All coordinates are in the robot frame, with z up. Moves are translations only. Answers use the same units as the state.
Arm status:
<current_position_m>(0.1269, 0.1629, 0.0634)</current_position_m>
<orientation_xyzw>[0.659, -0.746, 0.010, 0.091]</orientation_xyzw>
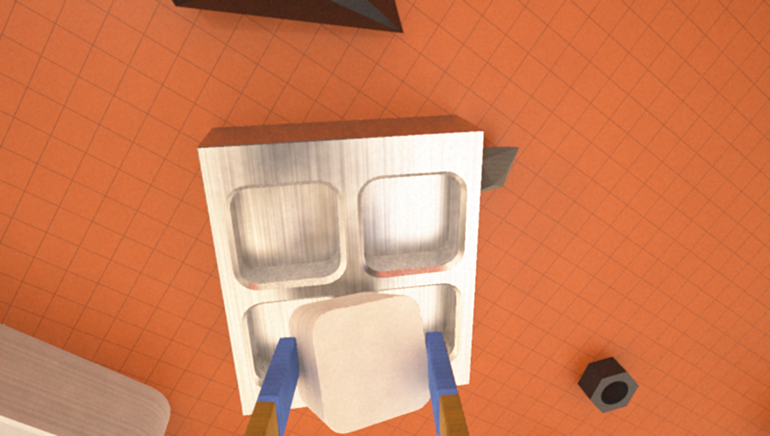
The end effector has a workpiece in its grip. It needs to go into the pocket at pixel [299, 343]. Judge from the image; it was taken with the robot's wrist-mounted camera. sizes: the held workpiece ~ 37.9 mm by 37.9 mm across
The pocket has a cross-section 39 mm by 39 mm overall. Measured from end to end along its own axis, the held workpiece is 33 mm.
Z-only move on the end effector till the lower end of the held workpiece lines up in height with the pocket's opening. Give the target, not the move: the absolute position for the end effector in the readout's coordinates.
(0.1269, 0.1629, 0.0479)
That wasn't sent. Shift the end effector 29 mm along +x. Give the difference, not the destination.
(0.0290, 0.0000, 0.0000)
